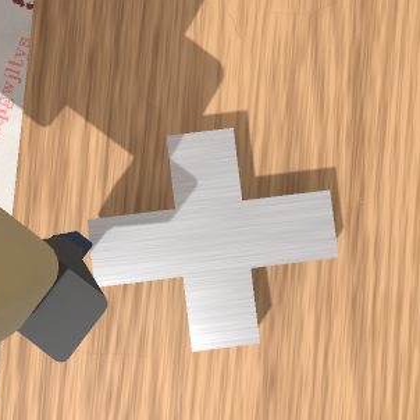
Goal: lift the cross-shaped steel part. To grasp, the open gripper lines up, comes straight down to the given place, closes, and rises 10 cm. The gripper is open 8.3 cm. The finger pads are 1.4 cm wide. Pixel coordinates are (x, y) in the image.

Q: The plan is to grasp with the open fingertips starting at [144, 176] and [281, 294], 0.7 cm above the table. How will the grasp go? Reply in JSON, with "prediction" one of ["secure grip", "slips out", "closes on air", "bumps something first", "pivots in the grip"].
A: {"prediction": "secure grip"}
